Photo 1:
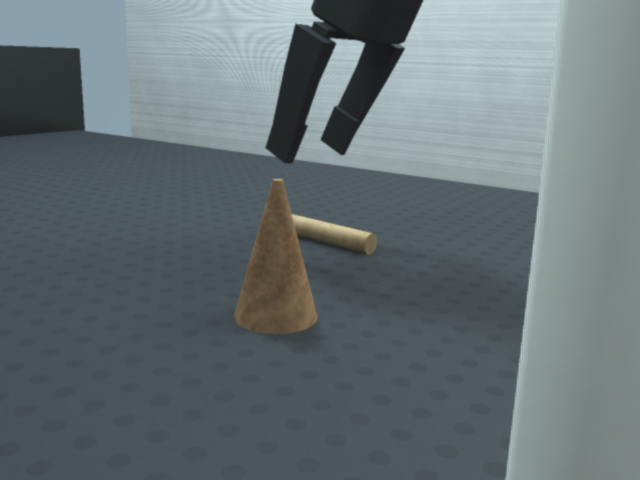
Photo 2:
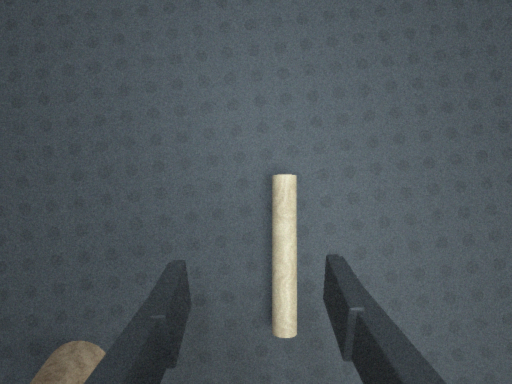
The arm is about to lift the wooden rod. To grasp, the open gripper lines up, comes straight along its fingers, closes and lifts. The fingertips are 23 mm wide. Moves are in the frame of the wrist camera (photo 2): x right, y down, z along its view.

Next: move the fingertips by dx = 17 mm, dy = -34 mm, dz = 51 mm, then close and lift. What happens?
The fingers miss it, and close on air.
